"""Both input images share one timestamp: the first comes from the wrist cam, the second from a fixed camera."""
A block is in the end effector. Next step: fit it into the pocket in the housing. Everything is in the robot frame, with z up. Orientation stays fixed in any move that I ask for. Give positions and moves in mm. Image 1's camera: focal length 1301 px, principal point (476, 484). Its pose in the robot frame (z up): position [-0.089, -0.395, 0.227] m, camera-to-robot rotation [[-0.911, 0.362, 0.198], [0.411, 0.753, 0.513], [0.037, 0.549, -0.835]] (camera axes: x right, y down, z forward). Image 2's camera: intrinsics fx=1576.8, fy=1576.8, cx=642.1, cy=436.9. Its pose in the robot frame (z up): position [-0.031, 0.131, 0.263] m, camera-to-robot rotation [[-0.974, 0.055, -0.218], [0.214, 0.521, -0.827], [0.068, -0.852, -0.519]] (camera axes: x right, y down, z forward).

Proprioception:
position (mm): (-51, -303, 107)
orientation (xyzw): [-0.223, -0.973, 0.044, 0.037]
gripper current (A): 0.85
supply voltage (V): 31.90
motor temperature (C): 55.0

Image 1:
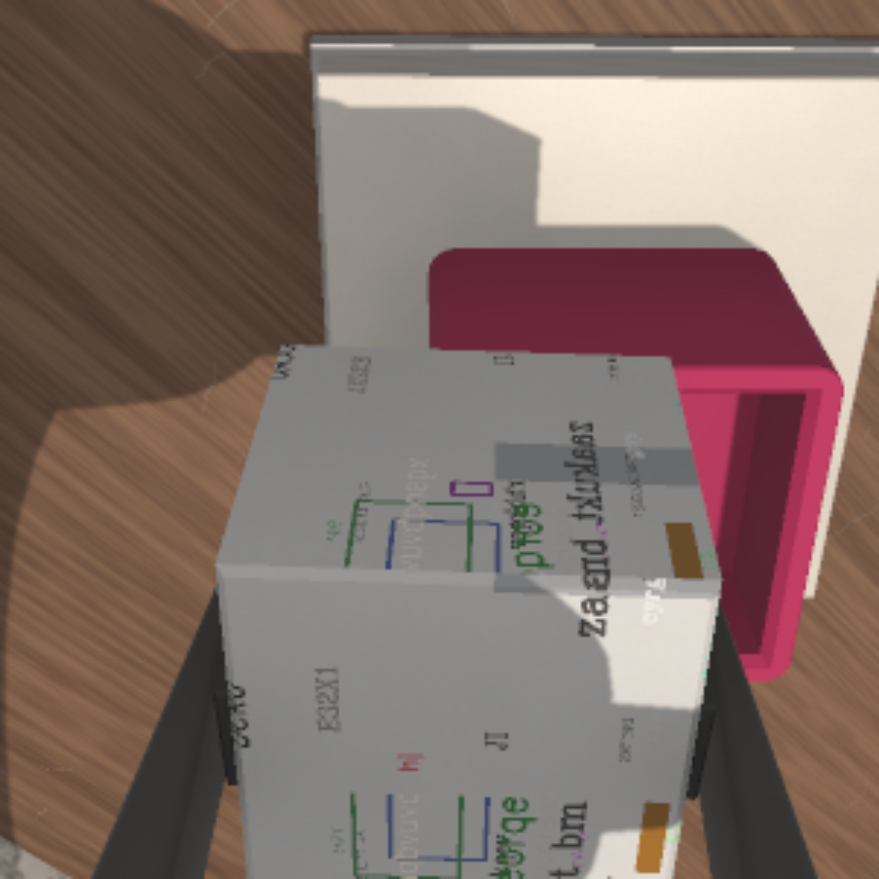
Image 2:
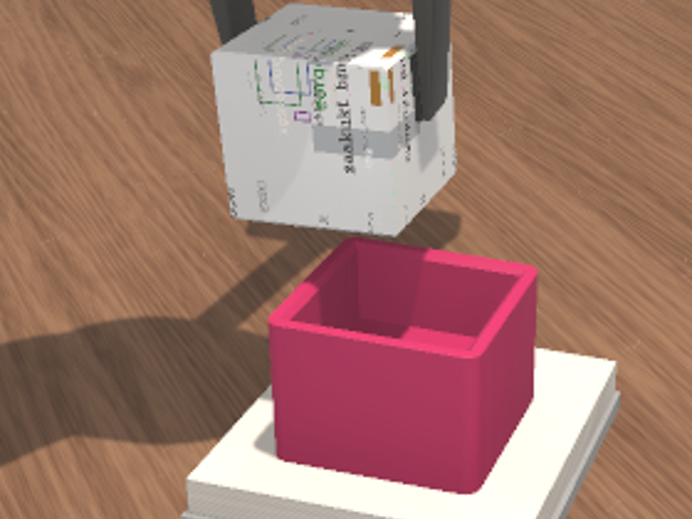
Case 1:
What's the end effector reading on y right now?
-303
